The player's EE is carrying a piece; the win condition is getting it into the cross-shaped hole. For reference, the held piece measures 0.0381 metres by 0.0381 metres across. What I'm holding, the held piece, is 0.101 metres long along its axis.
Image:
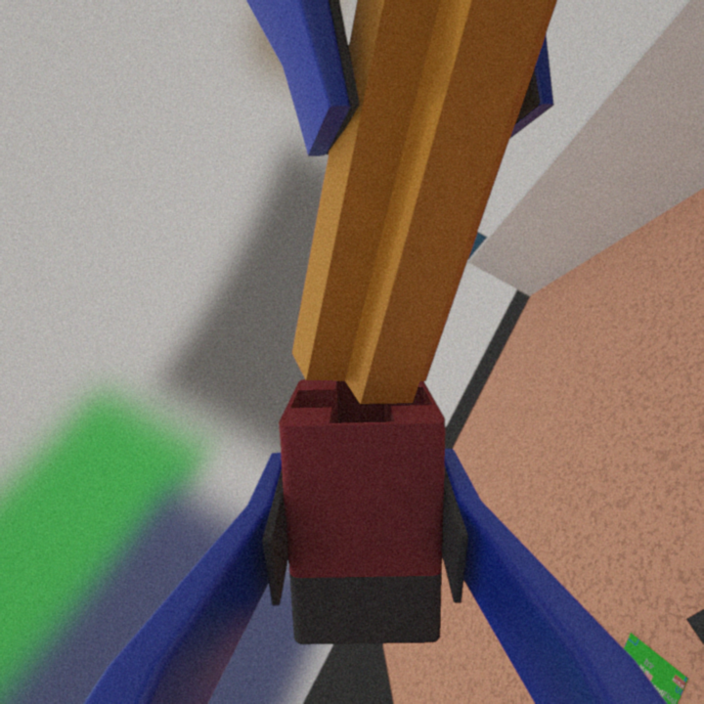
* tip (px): (360, 367)
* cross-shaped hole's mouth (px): (361, 397)
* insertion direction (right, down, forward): [0.03, 0.98, 0.21]
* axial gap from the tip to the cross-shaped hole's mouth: 7 mm
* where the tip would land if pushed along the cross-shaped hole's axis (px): (360, 390)
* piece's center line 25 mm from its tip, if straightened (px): (357, 282)
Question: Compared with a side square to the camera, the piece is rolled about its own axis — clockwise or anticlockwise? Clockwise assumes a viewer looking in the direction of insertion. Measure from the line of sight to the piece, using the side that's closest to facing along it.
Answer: anticlockwise
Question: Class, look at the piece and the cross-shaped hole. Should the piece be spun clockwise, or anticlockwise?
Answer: clockwise
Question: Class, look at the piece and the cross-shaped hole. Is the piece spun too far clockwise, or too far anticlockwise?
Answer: anticlockwise
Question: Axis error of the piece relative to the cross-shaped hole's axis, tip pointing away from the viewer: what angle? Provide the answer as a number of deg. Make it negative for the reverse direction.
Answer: 12
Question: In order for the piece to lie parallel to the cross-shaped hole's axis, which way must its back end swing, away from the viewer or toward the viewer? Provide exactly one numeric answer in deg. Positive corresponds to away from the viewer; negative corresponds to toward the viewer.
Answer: 12
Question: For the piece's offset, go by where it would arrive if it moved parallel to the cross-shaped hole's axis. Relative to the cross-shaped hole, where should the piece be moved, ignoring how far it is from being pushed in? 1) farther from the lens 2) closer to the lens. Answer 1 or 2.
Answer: 2
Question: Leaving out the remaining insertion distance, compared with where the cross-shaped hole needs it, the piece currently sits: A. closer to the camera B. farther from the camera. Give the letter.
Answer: B
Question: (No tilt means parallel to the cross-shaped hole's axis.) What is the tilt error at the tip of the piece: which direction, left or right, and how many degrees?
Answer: Left, 15°
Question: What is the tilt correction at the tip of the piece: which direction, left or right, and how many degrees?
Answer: Right, 15°
